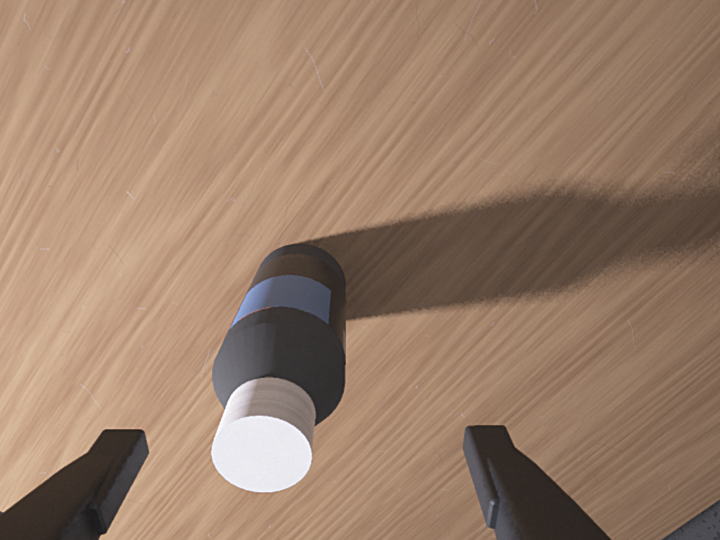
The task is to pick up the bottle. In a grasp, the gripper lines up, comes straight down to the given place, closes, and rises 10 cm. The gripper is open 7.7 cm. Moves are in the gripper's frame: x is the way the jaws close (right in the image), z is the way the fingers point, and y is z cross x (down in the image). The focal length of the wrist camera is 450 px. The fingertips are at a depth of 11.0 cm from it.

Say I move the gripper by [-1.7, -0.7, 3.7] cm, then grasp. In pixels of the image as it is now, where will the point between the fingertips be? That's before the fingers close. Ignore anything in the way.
[262, 337]

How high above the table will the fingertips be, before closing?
9.0 cm

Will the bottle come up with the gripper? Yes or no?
No

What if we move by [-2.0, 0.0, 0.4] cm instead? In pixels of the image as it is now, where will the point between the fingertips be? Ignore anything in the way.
[229, 428]

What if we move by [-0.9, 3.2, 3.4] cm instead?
[293, 439]
